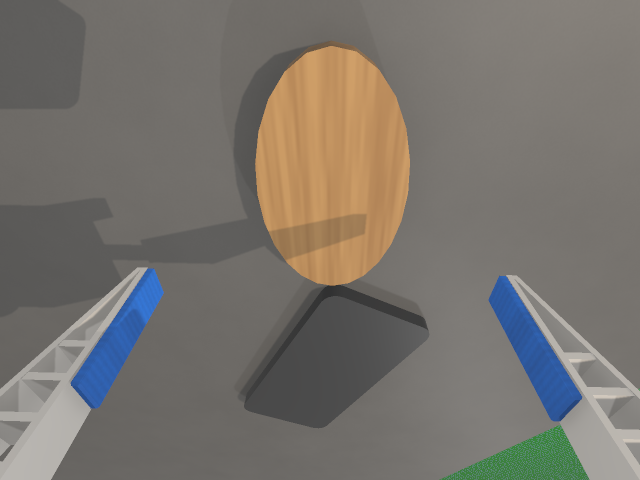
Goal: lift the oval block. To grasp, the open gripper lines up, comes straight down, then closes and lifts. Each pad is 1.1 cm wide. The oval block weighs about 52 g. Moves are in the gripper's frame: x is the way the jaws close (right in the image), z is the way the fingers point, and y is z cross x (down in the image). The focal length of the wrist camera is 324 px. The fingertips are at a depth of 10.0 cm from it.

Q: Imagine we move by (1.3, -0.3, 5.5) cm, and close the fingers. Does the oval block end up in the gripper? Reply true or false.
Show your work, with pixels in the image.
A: Open fingertips: (240, 188) and (475, 192)
Their height above the table: 1.0 cm
Way in: clear.
The fingers overlap it by 0.6 cm from their tips.
Width at the pads: 6.3 cm
Once gripped, the pads press on it head-on.
Weight: about 52 g
Center of mass: (332, 185), 0.2 cm horizontally from the middle of where it's gripped
The pads can hold that.
Answer: true

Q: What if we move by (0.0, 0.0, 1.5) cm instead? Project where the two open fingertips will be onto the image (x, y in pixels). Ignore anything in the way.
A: (177, 251) and (475, 257)

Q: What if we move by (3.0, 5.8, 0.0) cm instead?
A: (271, 382) and (521, 389)
